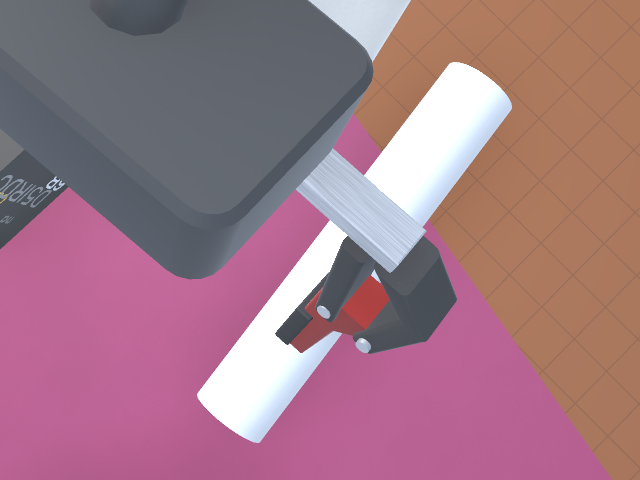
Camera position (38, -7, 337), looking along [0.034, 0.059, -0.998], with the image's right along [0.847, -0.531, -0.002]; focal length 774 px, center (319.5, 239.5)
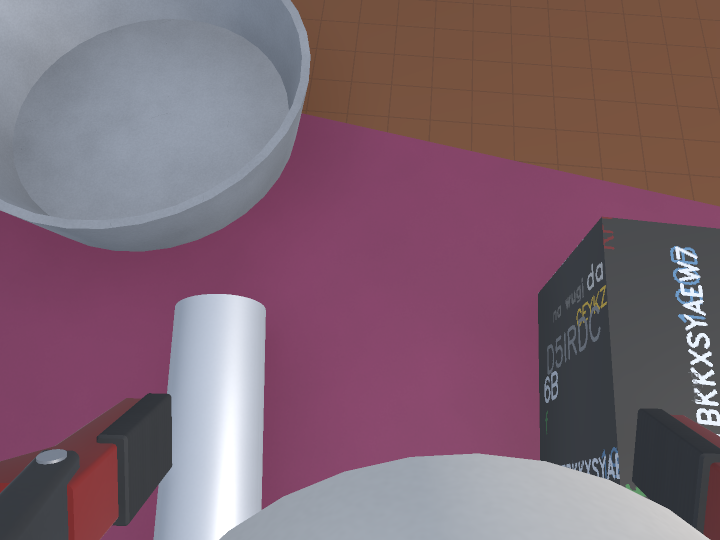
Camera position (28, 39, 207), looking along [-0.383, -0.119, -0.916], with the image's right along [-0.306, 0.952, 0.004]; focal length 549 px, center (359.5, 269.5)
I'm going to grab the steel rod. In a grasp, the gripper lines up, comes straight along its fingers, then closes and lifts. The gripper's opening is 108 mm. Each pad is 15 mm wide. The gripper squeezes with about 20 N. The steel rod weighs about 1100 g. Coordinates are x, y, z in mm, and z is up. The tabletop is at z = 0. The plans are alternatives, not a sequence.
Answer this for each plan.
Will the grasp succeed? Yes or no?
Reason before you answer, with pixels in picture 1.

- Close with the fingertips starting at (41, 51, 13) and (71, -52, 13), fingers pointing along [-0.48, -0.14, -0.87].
Open fingertips: (253, 171) and (446, 343)
Their height above the table: 13 mm
Way in: clear.
The fingers overlap it by 27 mm from their tips.
Width at the pads: 33 mm
Once gripped, the pads press on it about 5° from head-on.
Weight: about 1100 g
Center of mass: (355, 250)
The pads can hold that.
Answer: Yes

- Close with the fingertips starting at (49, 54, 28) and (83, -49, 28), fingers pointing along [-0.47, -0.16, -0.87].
Open fingertips: (265, 149) and (474, 320)
Their height above the table: 28 mm
Way in: clear.
The fingers overlap it by 9 mm from their tips.
They meet a corner or a slope.
That's too steep for friction to hold.
Answer: No

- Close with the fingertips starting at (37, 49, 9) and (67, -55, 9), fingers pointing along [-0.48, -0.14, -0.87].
Open fingertips: (250, 183) and (441, 353)
Their height above the table: 9 mm
Way in: clear.
The fingers overlap it by 31 mm from their tips.
Width at the pads: 33 mm
Once gripped, the pads press on it about 5° from head-on.
Weight: about 1100 g
Center of mass: (355, 250)
The pads can hold that.
Answer: Yes
